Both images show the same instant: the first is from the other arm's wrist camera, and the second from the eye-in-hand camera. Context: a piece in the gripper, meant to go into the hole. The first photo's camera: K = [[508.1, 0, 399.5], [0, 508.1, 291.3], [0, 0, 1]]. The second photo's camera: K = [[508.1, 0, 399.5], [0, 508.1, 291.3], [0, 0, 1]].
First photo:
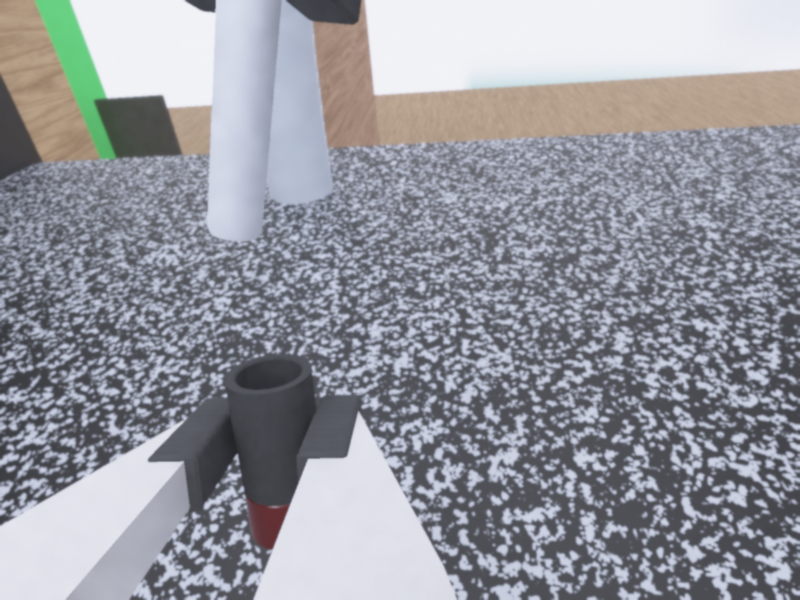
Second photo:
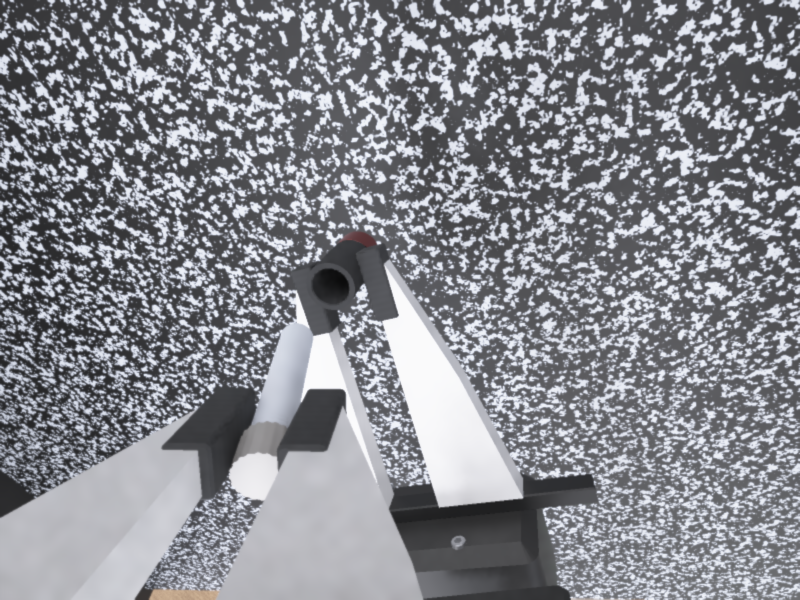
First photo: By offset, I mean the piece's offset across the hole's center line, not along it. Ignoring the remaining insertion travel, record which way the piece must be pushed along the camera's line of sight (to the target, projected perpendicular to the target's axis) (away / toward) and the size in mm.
Away, 2 mm

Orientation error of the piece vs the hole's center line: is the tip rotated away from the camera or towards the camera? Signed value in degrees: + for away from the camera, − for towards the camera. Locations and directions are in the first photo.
9

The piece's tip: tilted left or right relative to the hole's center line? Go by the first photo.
left

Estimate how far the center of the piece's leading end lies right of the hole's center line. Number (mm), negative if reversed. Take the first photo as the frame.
-2

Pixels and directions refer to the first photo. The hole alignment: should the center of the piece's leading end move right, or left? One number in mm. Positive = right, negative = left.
2
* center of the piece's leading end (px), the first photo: (234, 233)
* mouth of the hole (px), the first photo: (268, 372)
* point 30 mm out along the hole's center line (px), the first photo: (245, 213)
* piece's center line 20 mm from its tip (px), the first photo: (242, 106)
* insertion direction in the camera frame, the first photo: [0.05, 0.94, 0.32]
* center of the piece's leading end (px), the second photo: (297, 335)
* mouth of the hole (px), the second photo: (330, 286)
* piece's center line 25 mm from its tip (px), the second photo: (283, 389)
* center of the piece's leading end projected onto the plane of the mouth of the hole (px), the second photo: (329, 295)
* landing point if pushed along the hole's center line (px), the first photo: (257, 379)
